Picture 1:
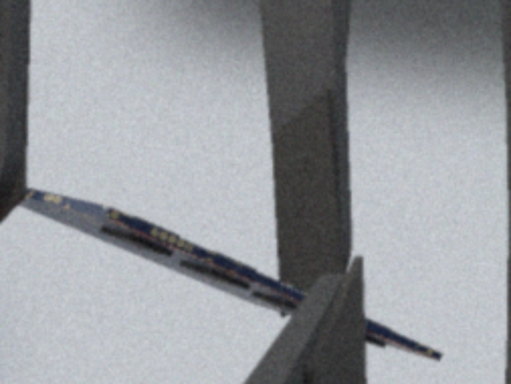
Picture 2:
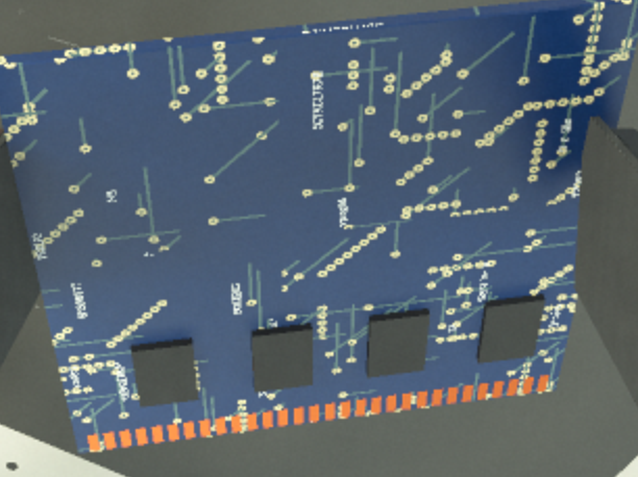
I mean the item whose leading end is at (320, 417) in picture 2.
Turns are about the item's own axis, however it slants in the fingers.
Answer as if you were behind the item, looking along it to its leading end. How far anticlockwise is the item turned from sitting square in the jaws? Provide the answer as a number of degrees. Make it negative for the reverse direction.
9

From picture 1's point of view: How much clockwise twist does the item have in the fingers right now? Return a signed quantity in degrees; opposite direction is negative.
9
